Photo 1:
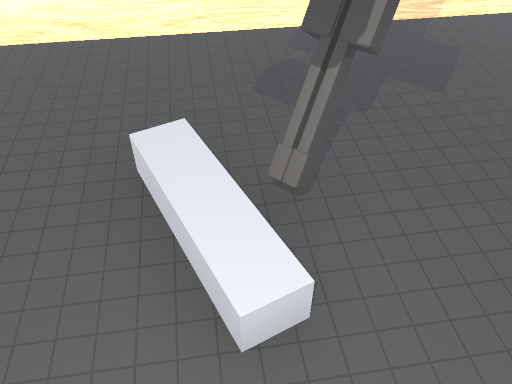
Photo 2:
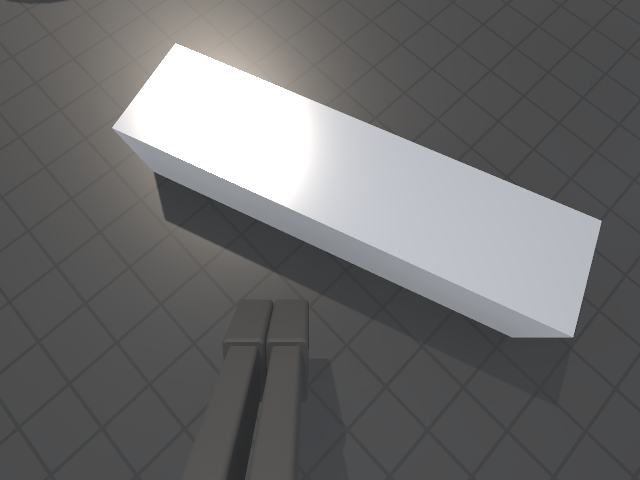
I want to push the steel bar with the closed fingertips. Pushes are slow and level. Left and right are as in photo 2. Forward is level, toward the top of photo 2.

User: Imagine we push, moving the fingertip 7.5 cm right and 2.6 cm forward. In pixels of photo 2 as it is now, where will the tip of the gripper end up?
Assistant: [525, 236]

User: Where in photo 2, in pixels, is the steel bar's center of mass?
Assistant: [346, 192]

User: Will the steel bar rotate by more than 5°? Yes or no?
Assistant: Yes
